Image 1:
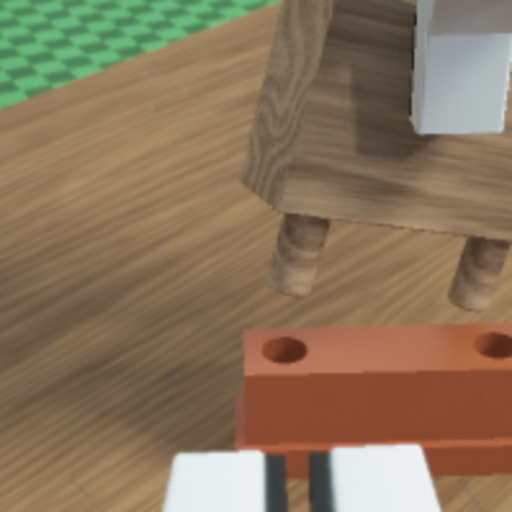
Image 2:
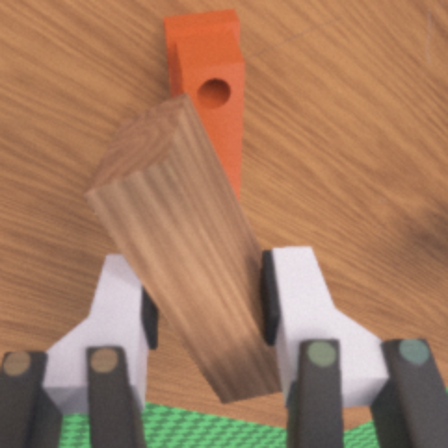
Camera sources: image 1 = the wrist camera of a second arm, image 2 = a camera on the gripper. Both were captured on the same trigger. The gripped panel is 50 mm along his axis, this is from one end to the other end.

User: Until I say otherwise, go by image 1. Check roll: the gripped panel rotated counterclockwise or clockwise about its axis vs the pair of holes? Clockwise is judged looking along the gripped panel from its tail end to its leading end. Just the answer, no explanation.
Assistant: counterclockwise
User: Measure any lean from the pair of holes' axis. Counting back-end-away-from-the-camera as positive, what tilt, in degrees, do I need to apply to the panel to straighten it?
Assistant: -14 degrees
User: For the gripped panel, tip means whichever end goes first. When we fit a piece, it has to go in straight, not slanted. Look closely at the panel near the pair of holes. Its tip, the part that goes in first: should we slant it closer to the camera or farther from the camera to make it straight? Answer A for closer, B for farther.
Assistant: B
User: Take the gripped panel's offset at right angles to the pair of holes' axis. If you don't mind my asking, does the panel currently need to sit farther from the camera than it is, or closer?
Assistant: closer
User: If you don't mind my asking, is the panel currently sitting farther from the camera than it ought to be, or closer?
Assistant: farther
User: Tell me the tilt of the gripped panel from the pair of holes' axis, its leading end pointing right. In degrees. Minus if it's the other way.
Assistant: -13
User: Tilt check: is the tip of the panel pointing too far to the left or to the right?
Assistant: left
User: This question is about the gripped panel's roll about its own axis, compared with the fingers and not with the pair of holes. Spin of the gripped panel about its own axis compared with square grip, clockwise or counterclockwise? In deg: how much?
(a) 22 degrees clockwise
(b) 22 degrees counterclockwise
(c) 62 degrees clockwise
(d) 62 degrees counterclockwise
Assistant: b
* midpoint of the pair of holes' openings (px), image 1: (390, 347)
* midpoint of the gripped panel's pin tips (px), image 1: (380, 297)
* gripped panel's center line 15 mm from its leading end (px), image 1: (405, 218)
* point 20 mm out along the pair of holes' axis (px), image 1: (397, 253)
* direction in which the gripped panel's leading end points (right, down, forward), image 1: [-0.24, 0.86, 0.45]
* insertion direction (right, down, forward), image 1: [0.02, 0.77, 0.64]
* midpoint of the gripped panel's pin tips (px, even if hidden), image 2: (213, 184)
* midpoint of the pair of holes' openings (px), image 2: (215, 155)
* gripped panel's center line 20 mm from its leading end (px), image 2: (208, 223)
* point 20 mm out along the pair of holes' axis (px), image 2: (227, 204)
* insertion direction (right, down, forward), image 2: [-0.13, -0.77, 0.63]
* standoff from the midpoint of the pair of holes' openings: 9.7 mm
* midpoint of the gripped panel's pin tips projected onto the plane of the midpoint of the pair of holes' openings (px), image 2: (207, 161)
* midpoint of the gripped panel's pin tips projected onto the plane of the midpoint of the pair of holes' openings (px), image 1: (377, 341)
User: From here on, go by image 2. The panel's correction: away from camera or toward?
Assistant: Toward the camera.
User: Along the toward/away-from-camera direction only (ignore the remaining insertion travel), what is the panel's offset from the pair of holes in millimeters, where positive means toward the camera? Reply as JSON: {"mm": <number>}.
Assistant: {"mm": -1.7}
